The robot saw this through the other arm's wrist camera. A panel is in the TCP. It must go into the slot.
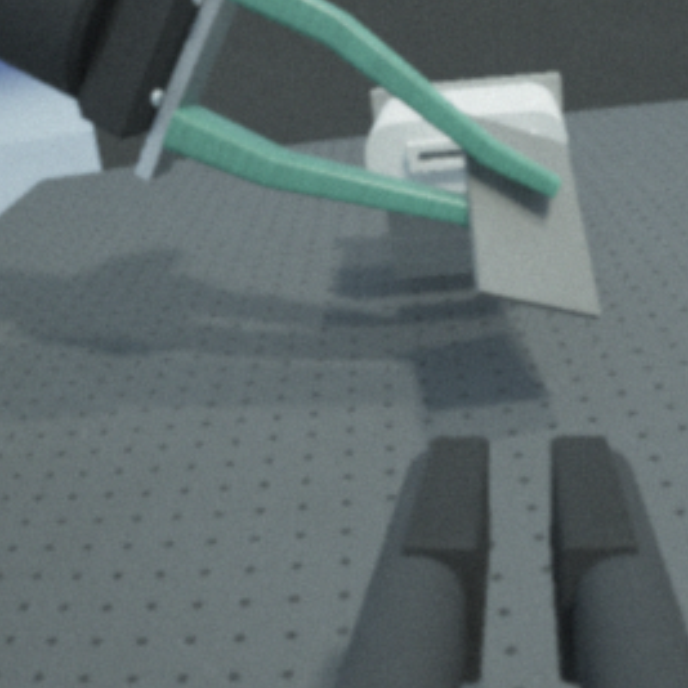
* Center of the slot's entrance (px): [473, 153]
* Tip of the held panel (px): [513, 129]
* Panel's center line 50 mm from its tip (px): [531, 244]
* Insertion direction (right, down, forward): [-0.02, -0.31, 0.95]
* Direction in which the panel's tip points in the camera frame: [-0.10, -0.74, 0.66]
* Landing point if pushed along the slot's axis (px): [511, 115]
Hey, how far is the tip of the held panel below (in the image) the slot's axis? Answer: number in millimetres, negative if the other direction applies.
-14
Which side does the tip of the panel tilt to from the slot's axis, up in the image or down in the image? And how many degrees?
Up, 30.2 deg
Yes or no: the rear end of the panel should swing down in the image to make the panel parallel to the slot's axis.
No
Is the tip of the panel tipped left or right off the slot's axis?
Left
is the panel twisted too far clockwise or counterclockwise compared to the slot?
clockwise
